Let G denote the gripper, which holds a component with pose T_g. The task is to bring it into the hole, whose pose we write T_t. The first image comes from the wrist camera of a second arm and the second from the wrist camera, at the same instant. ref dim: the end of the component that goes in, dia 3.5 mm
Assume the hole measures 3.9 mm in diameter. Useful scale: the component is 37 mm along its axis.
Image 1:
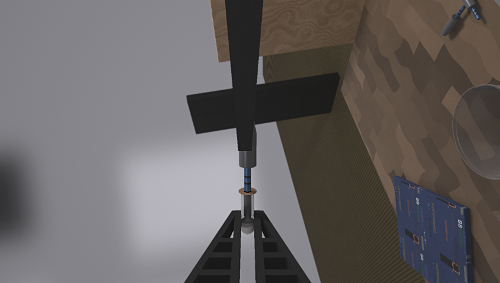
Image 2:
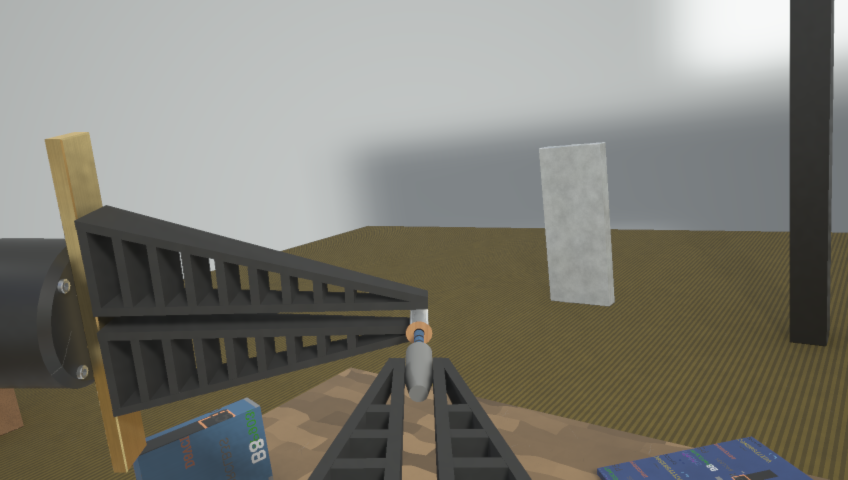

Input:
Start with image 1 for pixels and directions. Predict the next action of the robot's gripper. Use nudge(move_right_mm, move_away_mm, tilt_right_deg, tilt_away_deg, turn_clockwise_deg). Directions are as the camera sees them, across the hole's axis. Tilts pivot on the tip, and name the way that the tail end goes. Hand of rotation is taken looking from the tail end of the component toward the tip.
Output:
nudge(0.0, 0.0, 0, 0, 0)
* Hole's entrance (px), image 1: (247, 191)
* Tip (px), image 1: (247, 190)
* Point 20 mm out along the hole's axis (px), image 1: (247, 153)
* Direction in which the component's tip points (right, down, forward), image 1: [0.00, 0.95, 0.31]
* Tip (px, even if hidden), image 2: (419, 333)
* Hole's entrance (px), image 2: (419, 333)
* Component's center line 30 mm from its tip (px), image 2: (418, 380)
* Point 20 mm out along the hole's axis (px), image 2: (419, 362)
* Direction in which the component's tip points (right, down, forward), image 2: [0.00, -0.32, 0.95]
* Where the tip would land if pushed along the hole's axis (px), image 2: (419, 333)
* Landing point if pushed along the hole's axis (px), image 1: (247, 191)
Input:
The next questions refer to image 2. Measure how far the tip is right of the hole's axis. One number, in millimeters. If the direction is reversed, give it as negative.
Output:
0.0
